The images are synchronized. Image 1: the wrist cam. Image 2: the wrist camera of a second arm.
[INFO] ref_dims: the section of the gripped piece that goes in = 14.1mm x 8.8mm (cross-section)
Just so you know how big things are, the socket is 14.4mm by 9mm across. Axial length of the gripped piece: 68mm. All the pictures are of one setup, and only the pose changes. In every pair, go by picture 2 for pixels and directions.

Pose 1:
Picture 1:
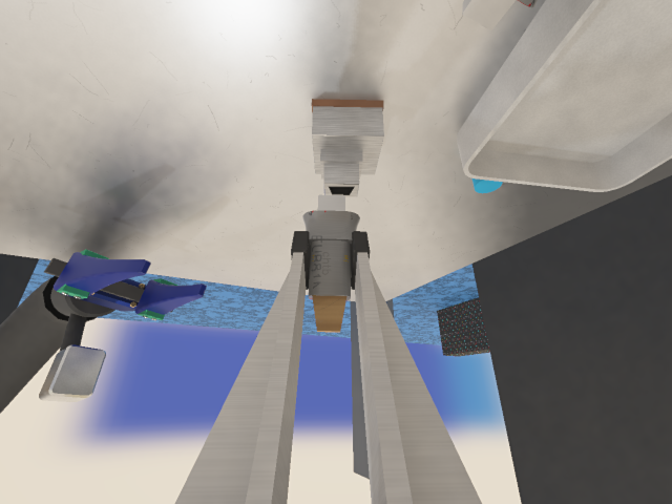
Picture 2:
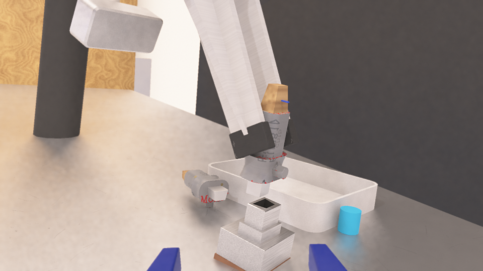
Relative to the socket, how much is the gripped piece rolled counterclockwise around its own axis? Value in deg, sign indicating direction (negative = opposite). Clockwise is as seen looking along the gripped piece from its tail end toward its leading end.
-0.2
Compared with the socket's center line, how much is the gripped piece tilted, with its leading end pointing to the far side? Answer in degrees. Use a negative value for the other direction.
0.6

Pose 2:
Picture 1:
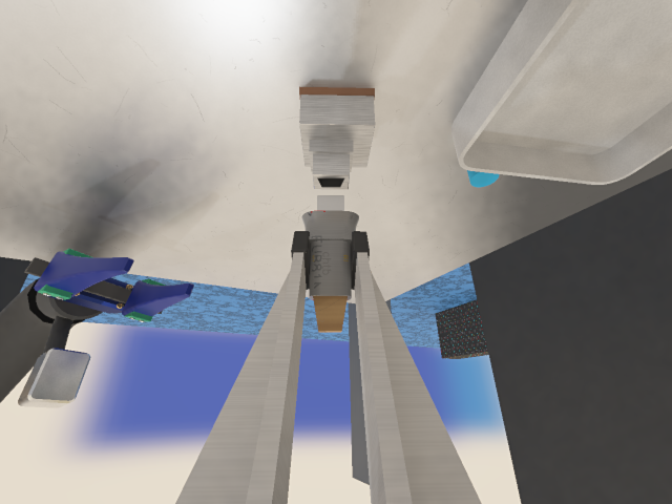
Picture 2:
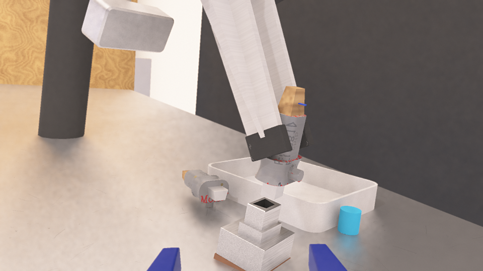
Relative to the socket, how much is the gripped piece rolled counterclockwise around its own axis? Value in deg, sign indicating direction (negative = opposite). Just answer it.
0.1
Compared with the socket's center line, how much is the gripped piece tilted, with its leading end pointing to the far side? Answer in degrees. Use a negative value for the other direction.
0.5

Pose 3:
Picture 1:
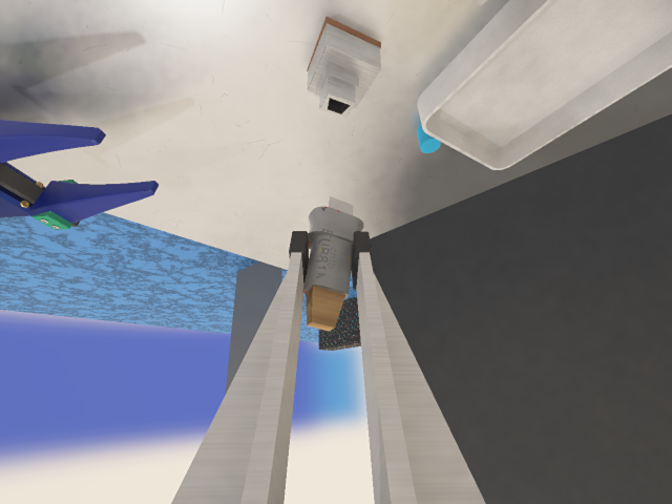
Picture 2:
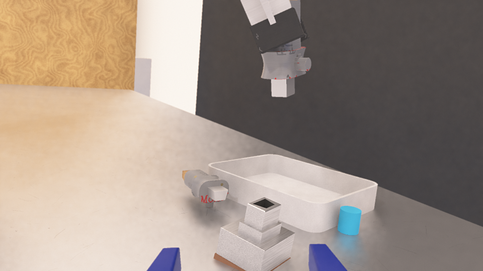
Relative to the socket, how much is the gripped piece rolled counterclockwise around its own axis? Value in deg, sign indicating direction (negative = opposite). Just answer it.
1.5
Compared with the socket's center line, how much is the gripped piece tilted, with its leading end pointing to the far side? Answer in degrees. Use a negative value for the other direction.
6.0
